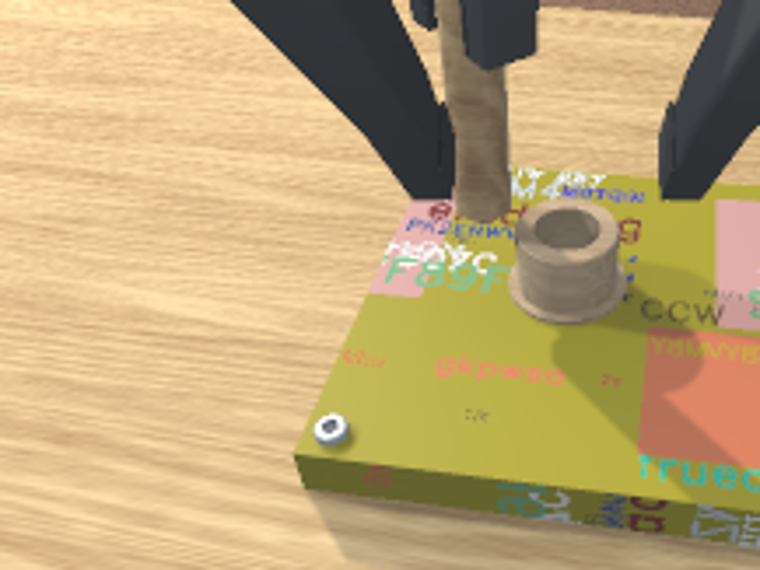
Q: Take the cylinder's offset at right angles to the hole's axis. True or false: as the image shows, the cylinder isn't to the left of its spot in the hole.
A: False
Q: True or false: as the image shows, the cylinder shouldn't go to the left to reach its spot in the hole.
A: True
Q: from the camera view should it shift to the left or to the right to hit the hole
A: to the right
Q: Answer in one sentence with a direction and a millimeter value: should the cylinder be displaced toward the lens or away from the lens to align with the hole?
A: It should be displaced 5.2 mm toward the lens.
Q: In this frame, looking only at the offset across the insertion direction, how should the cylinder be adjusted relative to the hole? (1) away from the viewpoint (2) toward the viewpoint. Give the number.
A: 2
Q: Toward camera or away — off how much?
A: 5.2 mm away from the camera.
